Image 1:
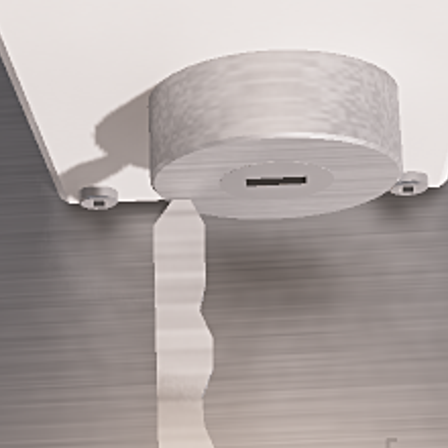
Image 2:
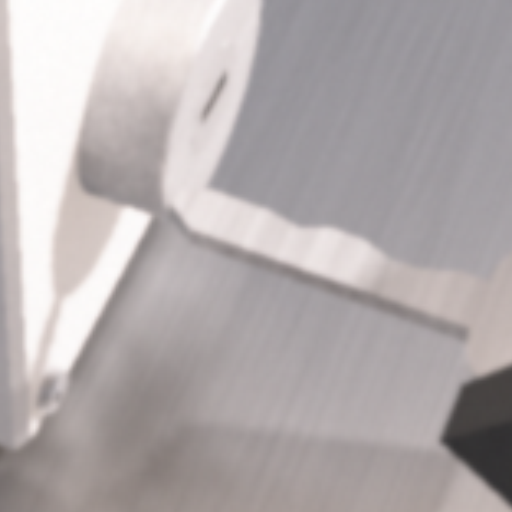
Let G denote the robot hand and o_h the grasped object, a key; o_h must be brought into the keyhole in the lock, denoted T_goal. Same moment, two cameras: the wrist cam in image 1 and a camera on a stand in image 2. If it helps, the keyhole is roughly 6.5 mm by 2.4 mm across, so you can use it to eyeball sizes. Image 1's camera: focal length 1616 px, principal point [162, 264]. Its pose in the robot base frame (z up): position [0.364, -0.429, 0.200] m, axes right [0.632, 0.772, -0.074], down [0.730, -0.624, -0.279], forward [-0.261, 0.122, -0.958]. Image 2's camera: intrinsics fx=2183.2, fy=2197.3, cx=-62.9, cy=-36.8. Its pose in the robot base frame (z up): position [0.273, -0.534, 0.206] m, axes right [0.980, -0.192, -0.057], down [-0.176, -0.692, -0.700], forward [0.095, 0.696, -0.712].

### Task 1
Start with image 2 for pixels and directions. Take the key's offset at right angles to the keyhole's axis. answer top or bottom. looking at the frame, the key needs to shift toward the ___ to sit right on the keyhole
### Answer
top

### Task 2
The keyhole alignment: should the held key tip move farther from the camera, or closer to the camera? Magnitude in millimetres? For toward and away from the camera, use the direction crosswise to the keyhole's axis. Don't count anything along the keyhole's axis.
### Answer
farther, 2.3 mm

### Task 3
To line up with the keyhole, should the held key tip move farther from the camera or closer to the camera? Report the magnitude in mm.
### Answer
farther, 2.3 mm

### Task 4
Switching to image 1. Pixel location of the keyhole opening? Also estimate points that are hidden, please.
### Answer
[276, 181]

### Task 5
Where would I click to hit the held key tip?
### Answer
[181, 202]

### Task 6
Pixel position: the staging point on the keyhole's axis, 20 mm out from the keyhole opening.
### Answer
[284, 363]

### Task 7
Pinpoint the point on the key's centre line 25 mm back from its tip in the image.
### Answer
[187, 424]

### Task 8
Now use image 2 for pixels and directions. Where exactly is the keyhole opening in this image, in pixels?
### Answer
[213, 97]

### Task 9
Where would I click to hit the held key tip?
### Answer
[174, 204]

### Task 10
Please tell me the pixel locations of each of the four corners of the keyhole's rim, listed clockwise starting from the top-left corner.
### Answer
[225, 68], [225, 83], [201, 127], [202, 112]

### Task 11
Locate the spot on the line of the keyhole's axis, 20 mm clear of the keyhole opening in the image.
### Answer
[401, 159]

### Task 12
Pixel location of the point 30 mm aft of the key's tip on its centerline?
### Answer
[461, 305]

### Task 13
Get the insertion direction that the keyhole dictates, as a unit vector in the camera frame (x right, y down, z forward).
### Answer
[-0.89, -0.29, 0.35]

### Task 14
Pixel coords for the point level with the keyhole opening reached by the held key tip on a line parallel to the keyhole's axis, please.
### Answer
[173, 203]

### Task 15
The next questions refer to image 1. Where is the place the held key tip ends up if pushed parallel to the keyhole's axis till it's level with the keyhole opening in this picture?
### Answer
[181, 201]
